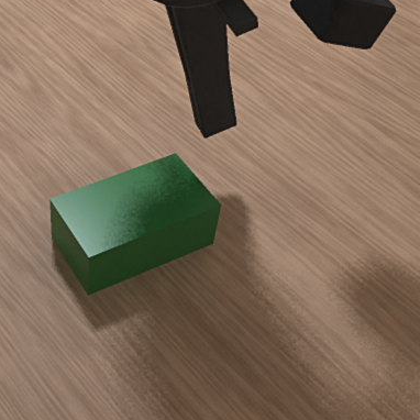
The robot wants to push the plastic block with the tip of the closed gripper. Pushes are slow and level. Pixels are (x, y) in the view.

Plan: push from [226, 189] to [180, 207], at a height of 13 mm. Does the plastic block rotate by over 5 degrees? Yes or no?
No
